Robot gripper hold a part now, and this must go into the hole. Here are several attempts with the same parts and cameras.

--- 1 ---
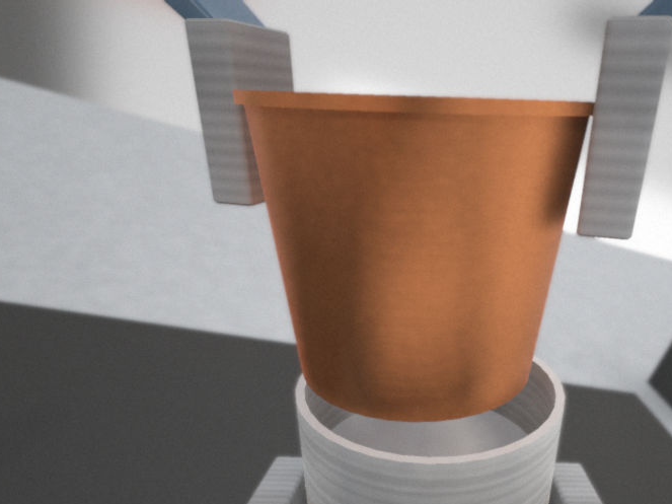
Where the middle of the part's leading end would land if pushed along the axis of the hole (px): [417, 379]

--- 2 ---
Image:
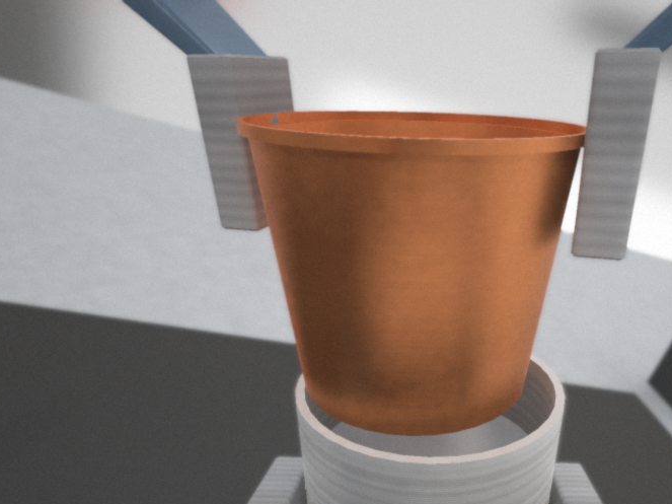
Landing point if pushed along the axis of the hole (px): [415, 374]

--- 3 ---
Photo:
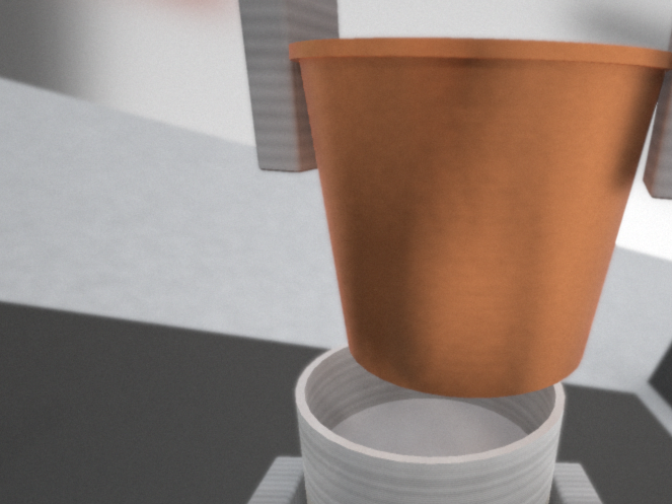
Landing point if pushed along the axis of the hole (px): [462, 384]

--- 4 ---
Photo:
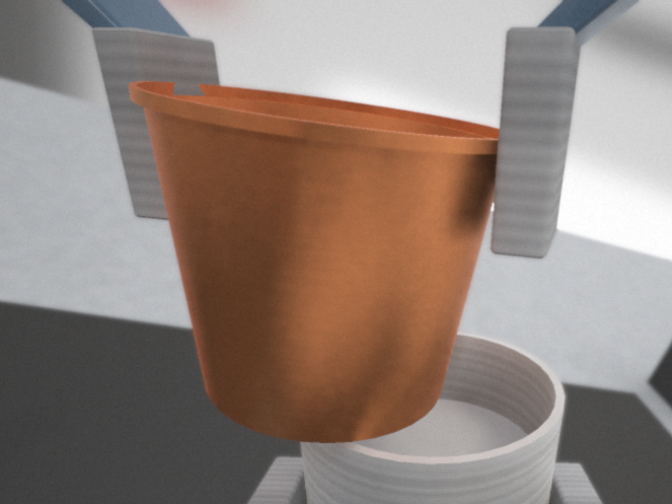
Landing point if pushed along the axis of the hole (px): [329, 384]
